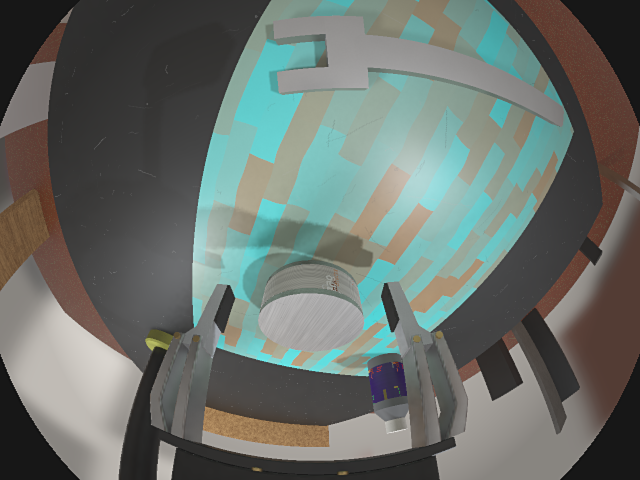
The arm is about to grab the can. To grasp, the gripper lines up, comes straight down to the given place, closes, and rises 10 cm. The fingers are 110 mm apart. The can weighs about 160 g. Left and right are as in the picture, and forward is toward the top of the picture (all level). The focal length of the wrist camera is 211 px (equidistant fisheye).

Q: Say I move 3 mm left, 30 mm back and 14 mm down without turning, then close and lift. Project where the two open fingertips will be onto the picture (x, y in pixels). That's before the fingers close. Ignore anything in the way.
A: (243, 302) and (368, 301)

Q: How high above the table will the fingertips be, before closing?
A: 13 mm

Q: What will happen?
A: It's held firmly, and lifts cleanly.

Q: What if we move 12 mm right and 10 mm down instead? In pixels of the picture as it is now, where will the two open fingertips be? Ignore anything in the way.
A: (251, 282) and (394, 279)

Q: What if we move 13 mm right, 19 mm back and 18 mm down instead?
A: (259, 292) and (387, 288)

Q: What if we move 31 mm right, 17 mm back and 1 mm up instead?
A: (275, 308) and (413, 301)
